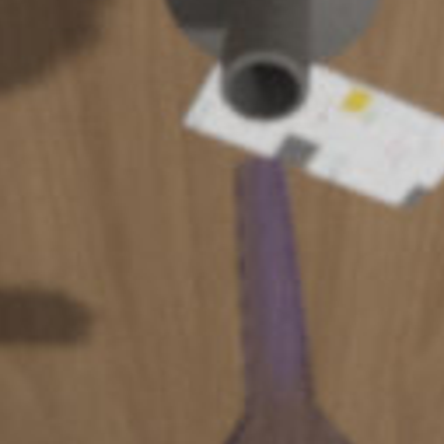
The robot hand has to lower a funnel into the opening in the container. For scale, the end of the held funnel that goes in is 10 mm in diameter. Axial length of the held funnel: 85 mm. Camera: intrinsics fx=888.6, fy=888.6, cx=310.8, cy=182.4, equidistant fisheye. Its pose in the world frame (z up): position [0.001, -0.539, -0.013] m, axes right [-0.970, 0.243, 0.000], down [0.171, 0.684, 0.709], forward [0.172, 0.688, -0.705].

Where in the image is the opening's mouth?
(264, 90)
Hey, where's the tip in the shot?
(259, 167)
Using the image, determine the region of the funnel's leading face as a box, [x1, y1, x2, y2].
[233, 156, 285, 178]
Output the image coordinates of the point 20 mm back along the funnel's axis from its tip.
(270, 293)
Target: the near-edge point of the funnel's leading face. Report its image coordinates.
(261, 156)
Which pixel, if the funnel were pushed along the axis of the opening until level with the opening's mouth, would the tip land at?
(262, 126)
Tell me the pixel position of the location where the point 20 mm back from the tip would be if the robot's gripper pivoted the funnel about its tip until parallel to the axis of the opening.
(254, 269)
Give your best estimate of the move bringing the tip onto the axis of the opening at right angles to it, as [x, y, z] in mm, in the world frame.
[-2.3, -7.0, 0.0]
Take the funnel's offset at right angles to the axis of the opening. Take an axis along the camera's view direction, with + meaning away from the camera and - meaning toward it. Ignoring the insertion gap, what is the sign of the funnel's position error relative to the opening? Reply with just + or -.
+
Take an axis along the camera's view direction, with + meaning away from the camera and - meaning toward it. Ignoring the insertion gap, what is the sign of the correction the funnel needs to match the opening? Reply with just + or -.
-
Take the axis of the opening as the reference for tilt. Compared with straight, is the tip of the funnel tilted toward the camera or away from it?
The tip is tilted 21° toward the camera.
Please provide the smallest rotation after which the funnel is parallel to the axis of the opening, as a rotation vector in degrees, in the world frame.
[22, 0, 0]
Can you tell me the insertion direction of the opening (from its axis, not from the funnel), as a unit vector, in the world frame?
[0.00, 0.00, -1.00]
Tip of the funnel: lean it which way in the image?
Right
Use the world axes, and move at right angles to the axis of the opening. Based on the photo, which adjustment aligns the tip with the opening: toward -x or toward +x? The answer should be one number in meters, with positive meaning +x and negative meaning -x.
-0.0023
